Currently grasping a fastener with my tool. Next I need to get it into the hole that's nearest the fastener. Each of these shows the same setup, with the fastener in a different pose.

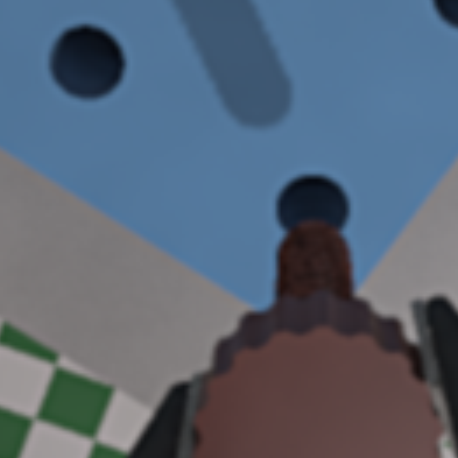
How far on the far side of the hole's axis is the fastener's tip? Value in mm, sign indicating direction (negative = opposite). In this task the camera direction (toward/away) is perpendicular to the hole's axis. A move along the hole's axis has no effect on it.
0.0
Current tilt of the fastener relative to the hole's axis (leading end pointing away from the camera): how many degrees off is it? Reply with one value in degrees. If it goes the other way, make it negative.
0
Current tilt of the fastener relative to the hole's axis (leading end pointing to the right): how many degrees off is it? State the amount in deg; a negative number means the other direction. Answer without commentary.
0
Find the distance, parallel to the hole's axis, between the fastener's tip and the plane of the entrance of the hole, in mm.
18.2 mm

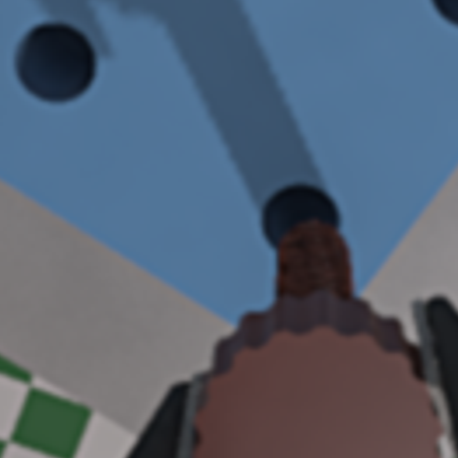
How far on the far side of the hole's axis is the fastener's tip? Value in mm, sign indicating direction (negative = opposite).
3.1
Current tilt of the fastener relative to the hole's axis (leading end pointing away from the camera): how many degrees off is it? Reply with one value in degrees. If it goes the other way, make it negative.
0
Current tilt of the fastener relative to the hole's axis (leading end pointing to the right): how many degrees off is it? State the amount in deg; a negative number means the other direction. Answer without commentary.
0
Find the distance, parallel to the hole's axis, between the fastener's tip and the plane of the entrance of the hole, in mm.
4.5 mm

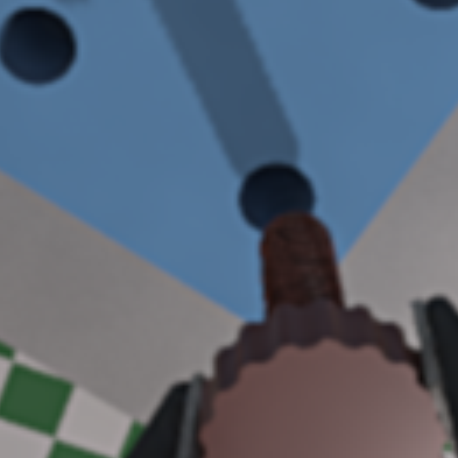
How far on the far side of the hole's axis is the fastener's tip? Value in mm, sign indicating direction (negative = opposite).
2.7
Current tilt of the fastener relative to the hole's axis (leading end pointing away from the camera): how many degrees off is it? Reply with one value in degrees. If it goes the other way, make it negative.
-2
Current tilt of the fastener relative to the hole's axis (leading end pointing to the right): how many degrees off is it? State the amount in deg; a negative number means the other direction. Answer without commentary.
-2
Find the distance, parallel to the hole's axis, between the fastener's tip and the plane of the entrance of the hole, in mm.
10.2 mm
